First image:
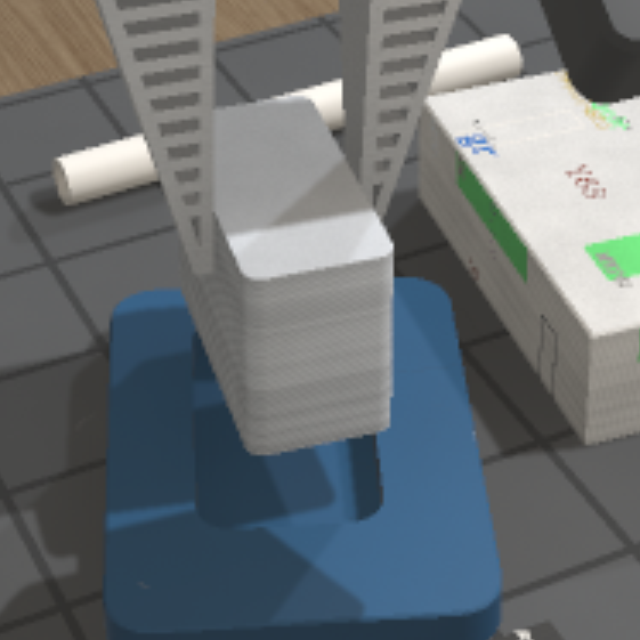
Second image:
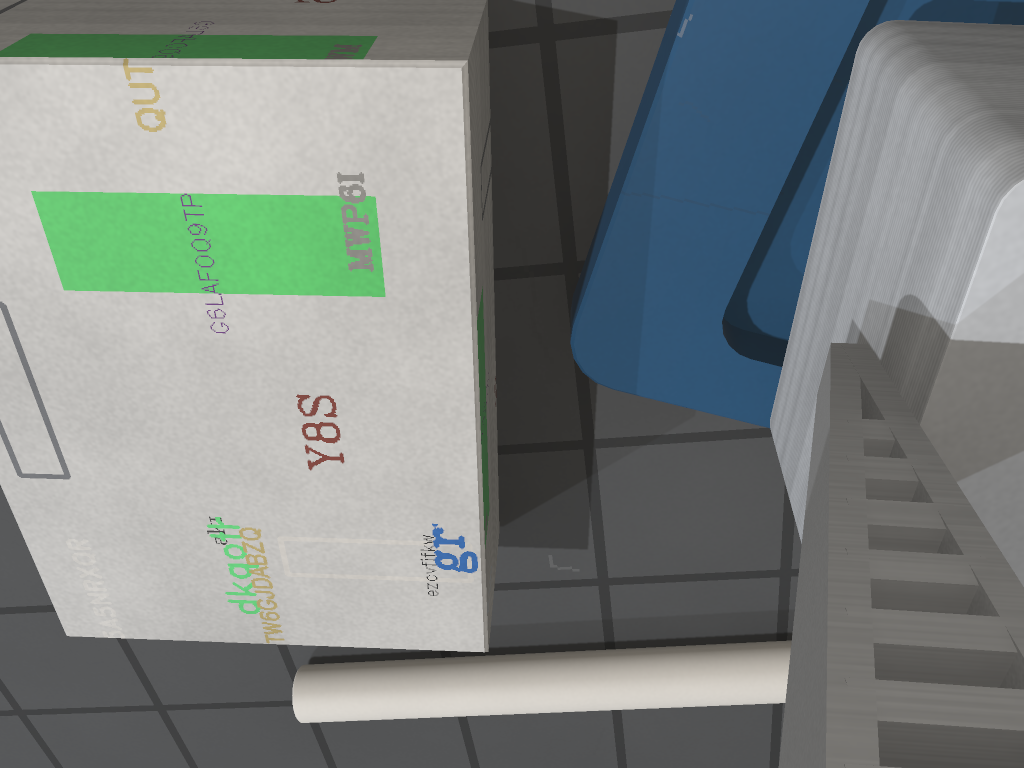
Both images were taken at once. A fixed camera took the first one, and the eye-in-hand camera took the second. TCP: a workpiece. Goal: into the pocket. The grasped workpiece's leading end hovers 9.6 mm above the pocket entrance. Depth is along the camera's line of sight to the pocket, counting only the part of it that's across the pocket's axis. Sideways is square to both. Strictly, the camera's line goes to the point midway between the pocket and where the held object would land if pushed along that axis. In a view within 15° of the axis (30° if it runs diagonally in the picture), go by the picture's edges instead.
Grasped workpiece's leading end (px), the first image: [281, 352]
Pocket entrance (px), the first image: [283, 413]
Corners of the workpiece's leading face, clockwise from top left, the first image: [177, 282], [309, 258], [395, 429], [249, 459]
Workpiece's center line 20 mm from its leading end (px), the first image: [280, 272]
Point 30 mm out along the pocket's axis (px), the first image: [279, 294]
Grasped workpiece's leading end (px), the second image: [925, 265]
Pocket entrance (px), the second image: [933, 180]
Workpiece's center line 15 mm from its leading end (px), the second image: [966, 327]
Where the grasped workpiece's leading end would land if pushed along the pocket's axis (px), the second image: [903, 230]
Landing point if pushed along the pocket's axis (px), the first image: [282, 389]

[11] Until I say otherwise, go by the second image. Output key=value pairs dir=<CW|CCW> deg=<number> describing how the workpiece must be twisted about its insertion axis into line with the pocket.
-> dir=CW deg=13

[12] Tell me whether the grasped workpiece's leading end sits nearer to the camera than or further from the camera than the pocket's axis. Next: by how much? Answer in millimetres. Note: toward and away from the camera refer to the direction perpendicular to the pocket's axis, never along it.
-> 4 mm further

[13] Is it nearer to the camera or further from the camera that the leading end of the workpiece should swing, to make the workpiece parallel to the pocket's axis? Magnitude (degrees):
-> 1° nearer

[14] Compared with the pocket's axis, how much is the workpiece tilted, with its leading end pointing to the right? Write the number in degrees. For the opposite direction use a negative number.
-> 0
